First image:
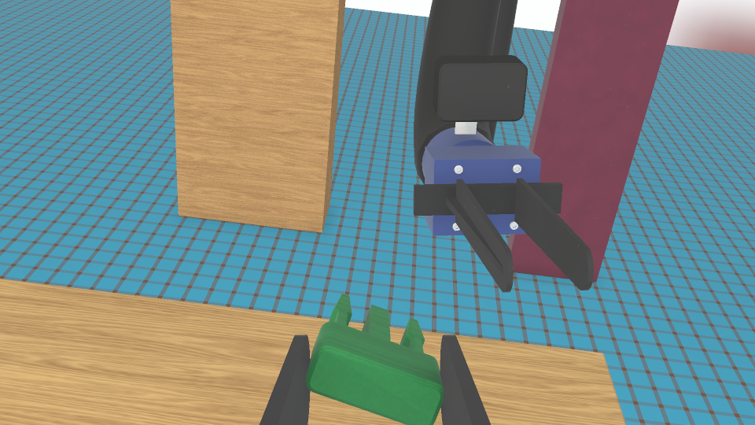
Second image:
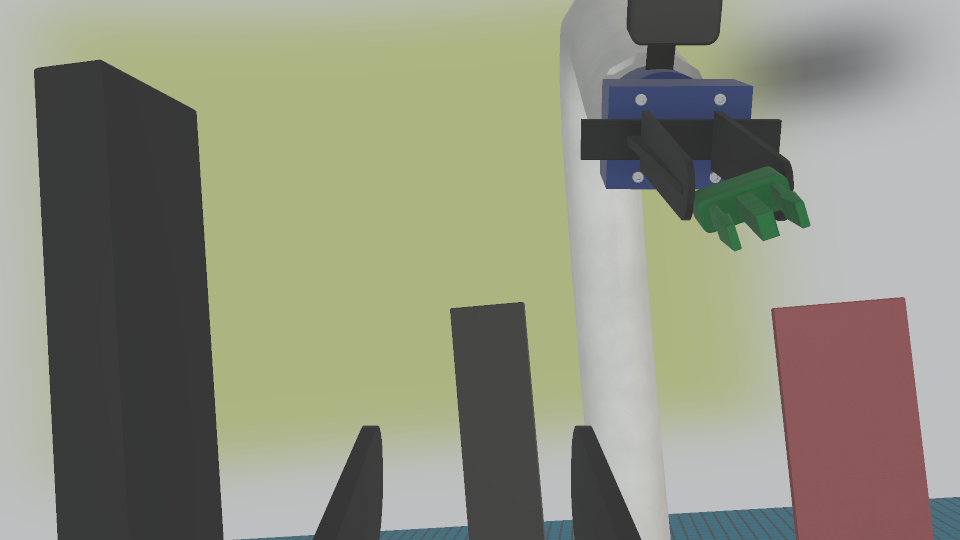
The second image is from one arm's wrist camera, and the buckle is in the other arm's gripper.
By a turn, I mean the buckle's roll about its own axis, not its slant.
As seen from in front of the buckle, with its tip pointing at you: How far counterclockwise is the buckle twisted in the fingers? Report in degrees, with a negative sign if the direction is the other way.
20
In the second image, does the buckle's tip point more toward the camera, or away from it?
Toward
